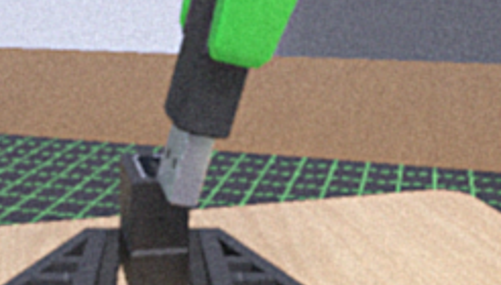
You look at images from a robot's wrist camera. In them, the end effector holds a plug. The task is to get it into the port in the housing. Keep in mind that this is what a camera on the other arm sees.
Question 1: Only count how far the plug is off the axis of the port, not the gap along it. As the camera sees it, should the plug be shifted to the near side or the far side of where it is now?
the far side

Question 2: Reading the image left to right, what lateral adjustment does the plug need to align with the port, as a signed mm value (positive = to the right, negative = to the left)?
-4.1 mm

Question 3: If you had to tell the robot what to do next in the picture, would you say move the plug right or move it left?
I'd say move it left.

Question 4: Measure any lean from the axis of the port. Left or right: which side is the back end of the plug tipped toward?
Right

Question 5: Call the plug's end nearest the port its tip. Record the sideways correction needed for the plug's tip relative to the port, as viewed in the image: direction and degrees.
Right, 13.6°

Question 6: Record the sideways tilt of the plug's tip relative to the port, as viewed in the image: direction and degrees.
Left, 13.6°
